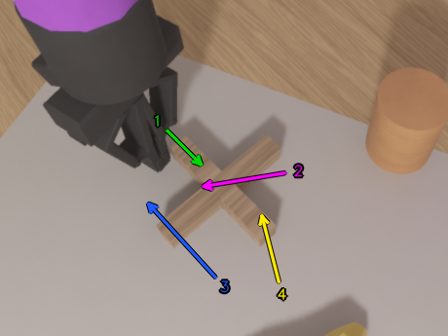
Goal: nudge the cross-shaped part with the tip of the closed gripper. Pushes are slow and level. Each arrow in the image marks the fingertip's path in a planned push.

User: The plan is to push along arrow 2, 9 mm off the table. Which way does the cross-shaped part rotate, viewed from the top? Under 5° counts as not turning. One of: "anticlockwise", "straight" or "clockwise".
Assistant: anticlockwise
